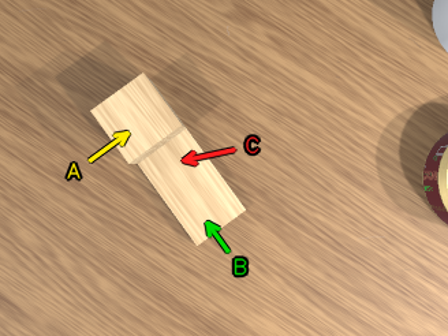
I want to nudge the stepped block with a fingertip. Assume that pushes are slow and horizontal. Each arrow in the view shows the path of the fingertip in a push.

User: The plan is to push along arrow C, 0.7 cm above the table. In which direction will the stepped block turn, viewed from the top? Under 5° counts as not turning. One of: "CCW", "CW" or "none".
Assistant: CW
